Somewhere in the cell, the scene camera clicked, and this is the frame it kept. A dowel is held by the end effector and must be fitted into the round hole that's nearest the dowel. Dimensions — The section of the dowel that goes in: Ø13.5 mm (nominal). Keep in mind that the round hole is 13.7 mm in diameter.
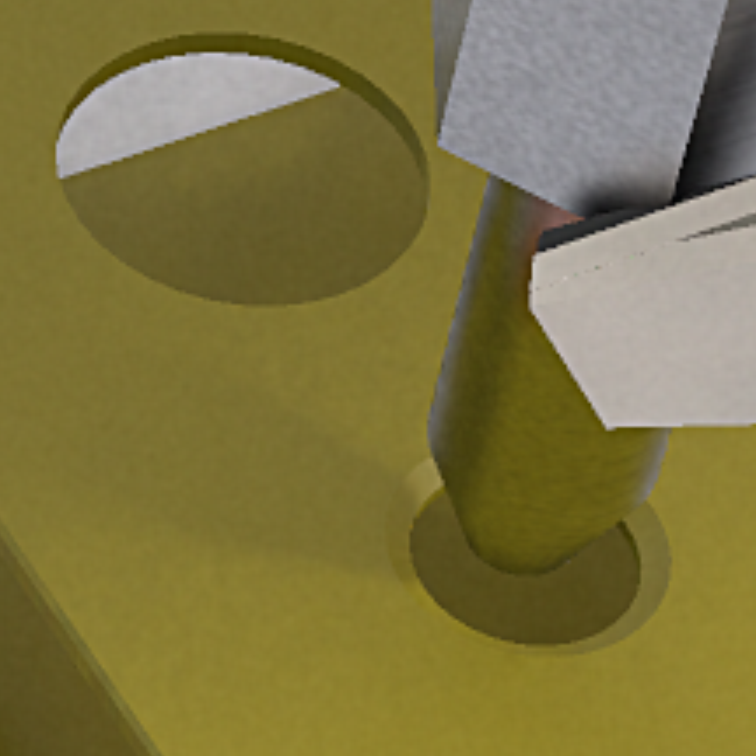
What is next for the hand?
Shift the dowel 0.7 mm right and 2.6 mm away from the camera. Then push it straight in.
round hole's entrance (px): (528, 545)
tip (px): (519, 533)
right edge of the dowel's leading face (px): (573, 547)
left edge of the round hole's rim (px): (414, 515)
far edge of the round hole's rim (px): (550, 462)
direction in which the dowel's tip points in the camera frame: [-0.04, 0.66, 0.75]
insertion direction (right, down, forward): [-0.04, 0.65, 0.75]
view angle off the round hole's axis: 41.6°
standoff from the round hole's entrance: 3.7 mm
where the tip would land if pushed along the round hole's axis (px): (508, 574)
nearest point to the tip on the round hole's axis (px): (539, 504)
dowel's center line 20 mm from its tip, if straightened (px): (580, 304)
